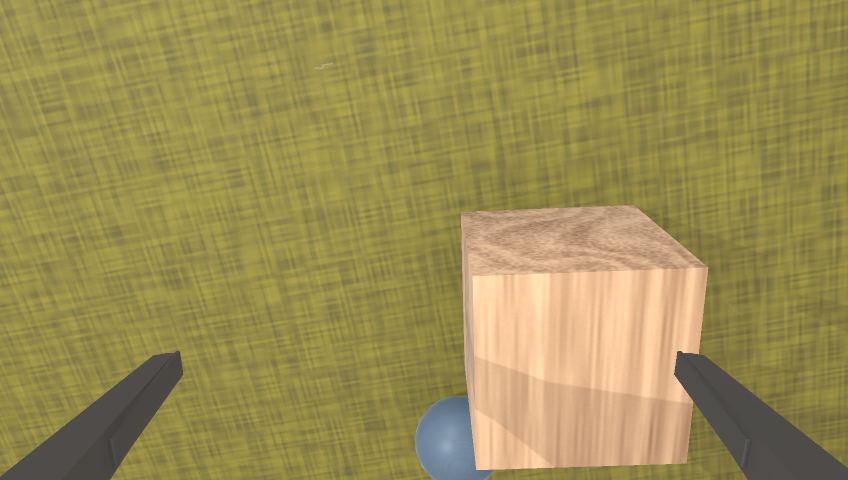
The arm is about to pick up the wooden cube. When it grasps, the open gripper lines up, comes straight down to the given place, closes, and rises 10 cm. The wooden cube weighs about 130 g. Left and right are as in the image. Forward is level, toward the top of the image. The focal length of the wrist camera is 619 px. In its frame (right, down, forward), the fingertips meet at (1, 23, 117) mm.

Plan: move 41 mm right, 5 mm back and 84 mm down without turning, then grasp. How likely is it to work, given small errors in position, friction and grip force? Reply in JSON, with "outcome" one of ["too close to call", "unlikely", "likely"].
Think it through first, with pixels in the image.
Open fingertips: (410, 242) and (701, 242)
Their height above the table: 21 mm
Way in: clear.
The fingers overlap it by 40 mm from their tips.
Width at the pads: 59 mm
Once gripped, the pads press on it head-on.
Weight: about 130 g
Center of mass: (562, 325), 25 mm horizontally from the middle of where it's gripped
The pads can hold that.
Answer: {"outcome": "likely"}

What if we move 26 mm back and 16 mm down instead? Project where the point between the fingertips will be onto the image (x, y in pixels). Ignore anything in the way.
(427, 430)

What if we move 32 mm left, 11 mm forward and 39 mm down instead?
(296, 240)

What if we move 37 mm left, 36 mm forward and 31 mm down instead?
(260, 144)

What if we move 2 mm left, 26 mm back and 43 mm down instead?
(421, 366)
